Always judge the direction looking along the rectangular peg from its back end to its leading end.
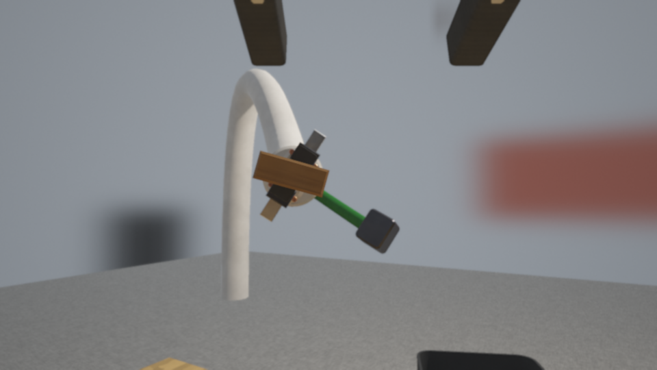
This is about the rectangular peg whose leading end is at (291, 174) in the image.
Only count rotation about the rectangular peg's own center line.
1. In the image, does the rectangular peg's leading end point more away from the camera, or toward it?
Toward
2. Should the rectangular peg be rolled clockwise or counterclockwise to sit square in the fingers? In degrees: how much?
Counterclockwise, 17.0°
